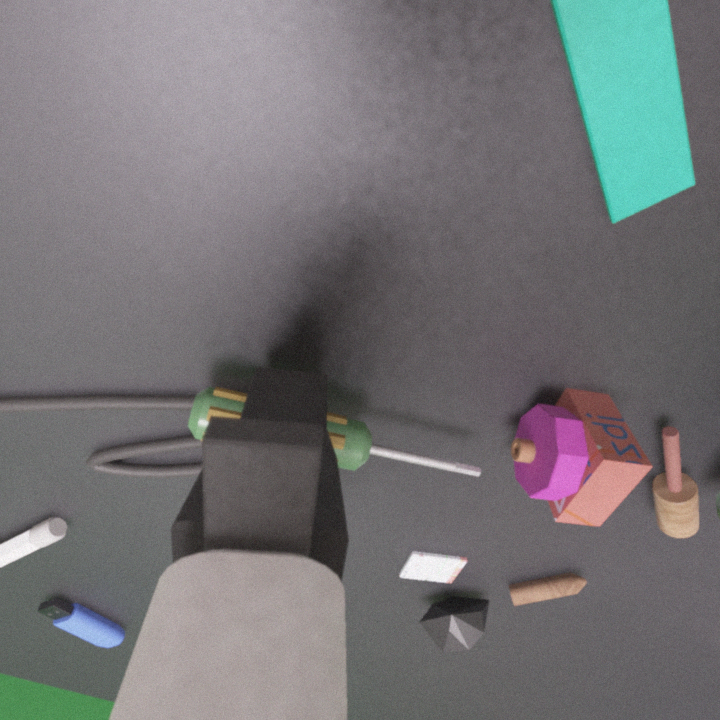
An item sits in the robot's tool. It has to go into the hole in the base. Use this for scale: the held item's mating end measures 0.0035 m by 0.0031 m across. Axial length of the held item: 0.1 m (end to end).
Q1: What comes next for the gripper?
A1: Tilt the item's tail end 5 deg toward the bottom of the picture and 5 deg further from the camera, pivoting on its tip. Roll it 10 deg clockwise, as seen from its tail end. Move the item 9 mm toward the top of the picture and 6 mm nearer to the camera. Then slide it straight in.
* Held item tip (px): [478, 471]
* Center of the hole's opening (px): [515, 449]
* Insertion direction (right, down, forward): [0.98, 0.15, 0.15]
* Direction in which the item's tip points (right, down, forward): [0.94, 0.24, 0.22]
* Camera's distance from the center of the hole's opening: 18.5 cm
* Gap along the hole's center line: 10 mm
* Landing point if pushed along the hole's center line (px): [505, 475]
